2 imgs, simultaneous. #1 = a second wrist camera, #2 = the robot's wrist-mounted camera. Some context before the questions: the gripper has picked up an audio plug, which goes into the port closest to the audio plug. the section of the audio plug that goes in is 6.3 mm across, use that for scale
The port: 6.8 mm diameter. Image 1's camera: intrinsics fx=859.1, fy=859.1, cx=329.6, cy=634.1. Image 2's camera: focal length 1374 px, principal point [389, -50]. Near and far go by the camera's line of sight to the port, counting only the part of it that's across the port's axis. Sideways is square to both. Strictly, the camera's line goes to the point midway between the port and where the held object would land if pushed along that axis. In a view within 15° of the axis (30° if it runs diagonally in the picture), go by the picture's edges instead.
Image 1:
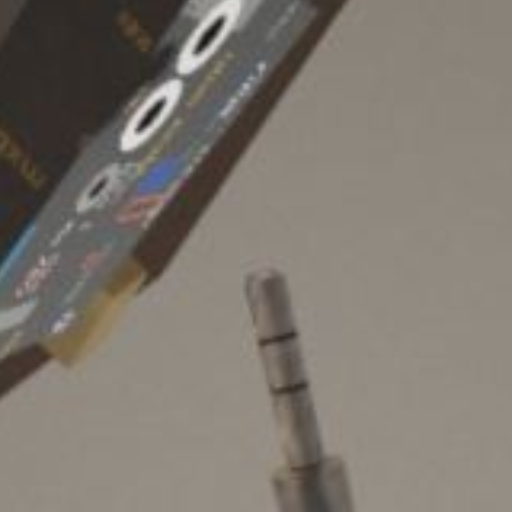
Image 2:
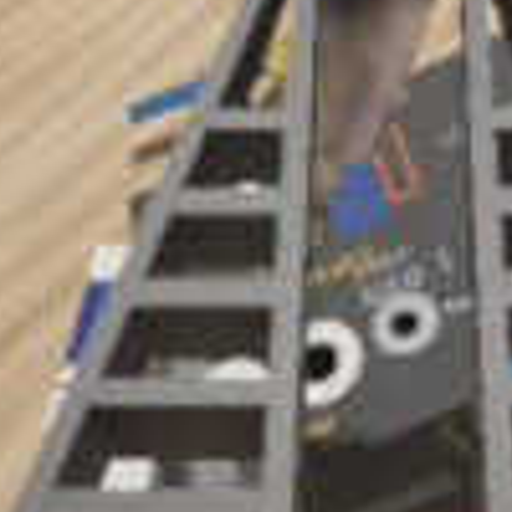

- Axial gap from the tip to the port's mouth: 25.9 mm
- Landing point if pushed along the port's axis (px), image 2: [338, 376]

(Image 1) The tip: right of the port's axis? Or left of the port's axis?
Left

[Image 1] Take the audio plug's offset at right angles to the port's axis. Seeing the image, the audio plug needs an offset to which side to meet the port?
The right
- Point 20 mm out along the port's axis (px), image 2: [270, 289]
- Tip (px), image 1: [263, 271]

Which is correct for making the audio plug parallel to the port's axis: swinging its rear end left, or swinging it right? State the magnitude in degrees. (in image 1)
Right, 31 deg

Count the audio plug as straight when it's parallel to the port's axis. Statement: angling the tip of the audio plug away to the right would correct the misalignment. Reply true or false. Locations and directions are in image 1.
false

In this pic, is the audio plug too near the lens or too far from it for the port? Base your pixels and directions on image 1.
Too near

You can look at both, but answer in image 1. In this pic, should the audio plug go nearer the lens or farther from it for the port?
Farther
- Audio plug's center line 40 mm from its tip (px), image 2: [353, 57]
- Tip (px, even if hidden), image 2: [275, 280]
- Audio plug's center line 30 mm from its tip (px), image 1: [307, 466]
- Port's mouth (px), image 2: [318, 362]

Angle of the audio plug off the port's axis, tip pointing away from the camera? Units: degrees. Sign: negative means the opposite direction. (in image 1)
-6

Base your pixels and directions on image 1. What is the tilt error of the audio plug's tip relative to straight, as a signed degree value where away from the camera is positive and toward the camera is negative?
-6°
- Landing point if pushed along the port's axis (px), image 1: [133, 127]
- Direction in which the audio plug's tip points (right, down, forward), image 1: [-0.21, -0.89, -0.41]
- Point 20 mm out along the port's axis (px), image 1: [250, 227]
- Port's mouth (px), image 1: [150, 115]
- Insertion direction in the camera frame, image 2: [0.28, 0.68, 0.68]

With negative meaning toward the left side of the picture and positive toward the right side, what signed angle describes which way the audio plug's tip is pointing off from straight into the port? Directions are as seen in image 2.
-30°

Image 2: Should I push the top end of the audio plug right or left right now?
Left
